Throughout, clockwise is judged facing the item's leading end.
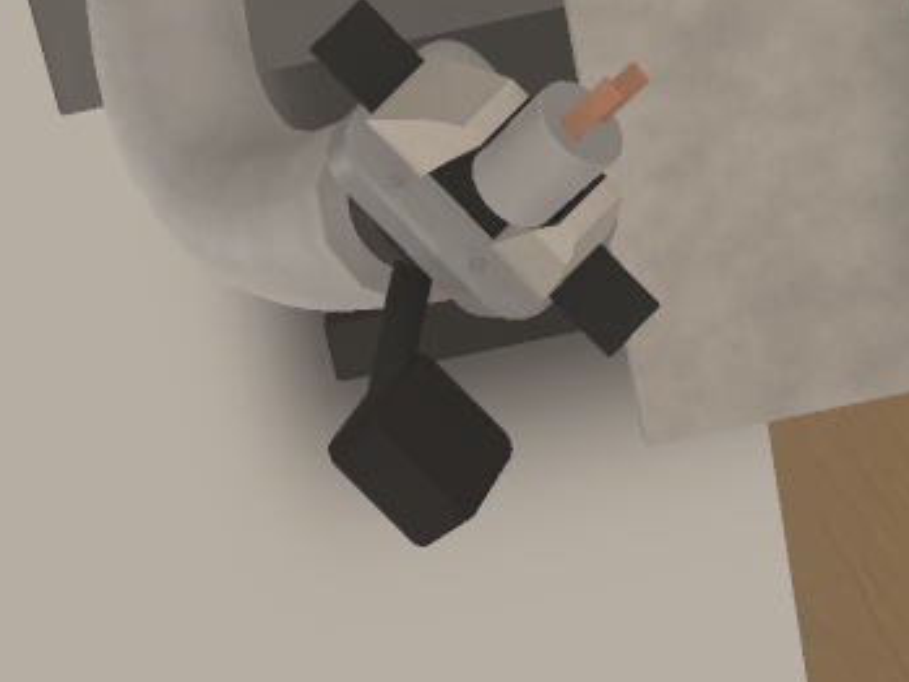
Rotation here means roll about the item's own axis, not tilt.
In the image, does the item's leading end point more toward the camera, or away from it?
toward
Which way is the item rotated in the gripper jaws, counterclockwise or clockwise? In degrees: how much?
clockwise, 13°
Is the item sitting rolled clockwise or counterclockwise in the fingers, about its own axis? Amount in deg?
clockwise, 13°
